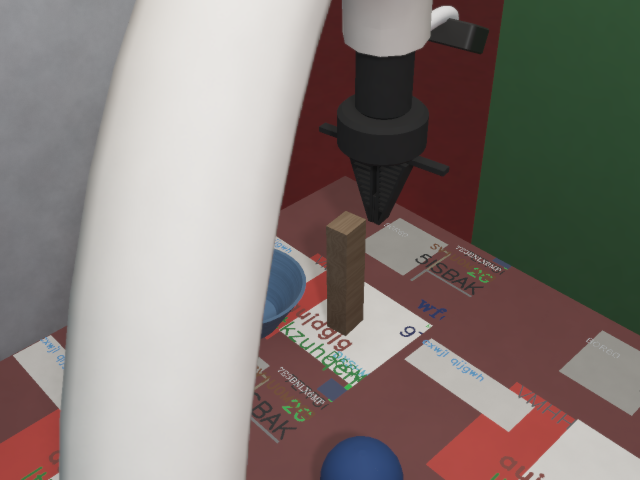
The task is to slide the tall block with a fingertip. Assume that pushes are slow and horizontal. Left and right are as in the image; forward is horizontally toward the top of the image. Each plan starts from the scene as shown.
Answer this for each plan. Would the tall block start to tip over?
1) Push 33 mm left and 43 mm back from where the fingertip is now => Yes
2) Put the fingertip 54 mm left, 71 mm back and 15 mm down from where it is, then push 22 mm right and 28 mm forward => Yes
